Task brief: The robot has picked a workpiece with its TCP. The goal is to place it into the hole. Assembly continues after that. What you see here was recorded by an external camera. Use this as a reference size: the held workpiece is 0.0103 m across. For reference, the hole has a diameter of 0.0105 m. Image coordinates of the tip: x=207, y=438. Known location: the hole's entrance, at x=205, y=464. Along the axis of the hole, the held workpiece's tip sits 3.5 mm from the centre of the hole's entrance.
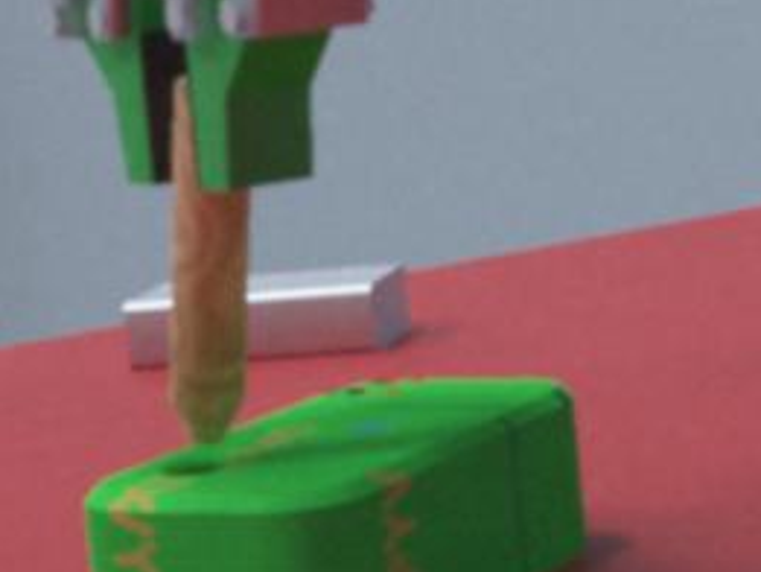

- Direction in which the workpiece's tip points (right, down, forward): [-0.09, 0.96, 0.27]
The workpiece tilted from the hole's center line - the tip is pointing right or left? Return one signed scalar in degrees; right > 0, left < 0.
-6.0
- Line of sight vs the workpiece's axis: 63.6°
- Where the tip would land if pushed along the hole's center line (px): x=209, y=462
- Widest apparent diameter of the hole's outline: 78 px
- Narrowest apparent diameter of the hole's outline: 15 px
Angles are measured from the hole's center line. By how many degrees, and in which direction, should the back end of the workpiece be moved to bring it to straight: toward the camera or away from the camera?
15.7°, away from the camera
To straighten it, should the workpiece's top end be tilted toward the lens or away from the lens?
Away from the lens, 15.7 degrees.
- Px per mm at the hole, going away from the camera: 1.4
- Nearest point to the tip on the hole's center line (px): x=202, y=440
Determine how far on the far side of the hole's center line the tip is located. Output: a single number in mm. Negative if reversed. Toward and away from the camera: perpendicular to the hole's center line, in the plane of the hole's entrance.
1
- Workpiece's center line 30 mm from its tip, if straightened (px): x=185, y=227
